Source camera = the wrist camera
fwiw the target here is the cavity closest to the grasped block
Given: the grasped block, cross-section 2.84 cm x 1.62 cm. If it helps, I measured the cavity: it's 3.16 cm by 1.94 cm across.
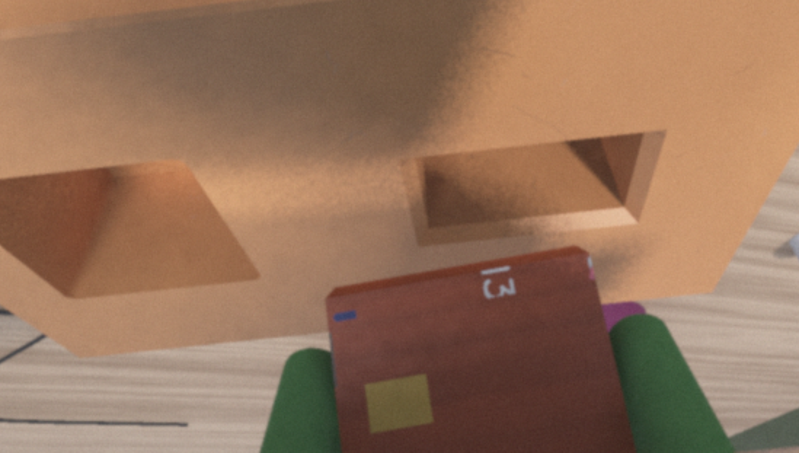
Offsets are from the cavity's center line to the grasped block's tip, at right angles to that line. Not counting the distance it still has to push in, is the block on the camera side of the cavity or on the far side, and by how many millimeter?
On the camera side, 9 mm.
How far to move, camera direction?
9 mm away from the camera.
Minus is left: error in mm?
-11 mm
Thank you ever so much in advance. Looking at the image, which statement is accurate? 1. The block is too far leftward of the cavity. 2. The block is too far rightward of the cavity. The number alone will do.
1
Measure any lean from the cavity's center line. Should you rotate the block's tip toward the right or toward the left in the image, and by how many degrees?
Toward the right, 1.9°
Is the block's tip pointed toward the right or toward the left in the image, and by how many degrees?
Toward the left, 1.9°
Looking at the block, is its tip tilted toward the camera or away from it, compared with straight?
toward
